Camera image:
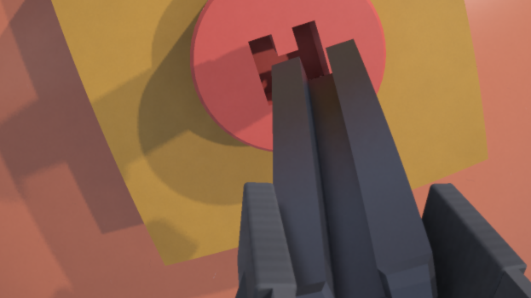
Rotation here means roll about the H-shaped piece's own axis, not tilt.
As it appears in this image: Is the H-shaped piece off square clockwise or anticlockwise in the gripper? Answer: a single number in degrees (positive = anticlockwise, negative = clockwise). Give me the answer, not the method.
26

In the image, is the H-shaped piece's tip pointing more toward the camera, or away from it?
Away

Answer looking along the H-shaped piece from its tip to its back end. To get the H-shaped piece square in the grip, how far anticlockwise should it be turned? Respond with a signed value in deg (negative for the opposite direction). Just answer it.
26

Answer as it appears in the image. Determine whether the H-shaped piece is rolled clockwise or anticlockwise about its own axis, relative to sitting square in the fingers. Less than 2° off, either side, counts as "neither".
Anticlockwise
